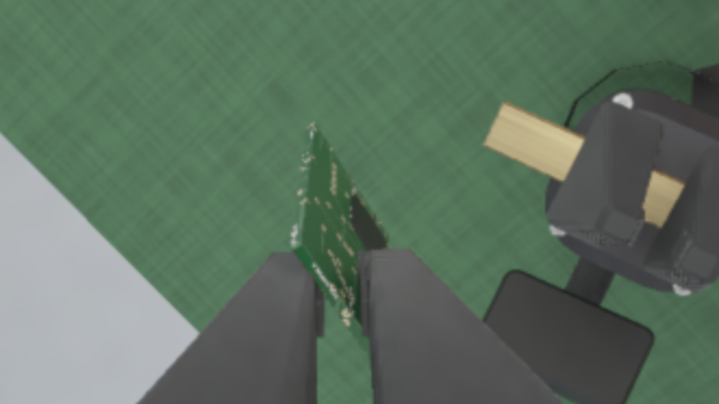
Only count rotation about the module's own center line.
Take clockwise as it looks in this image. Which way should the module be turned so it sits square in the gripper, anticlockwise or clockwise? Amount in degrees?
Clockwise, 31°

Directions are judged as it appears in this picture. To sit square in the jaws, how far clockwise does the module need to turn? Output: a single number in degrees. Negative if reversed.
31
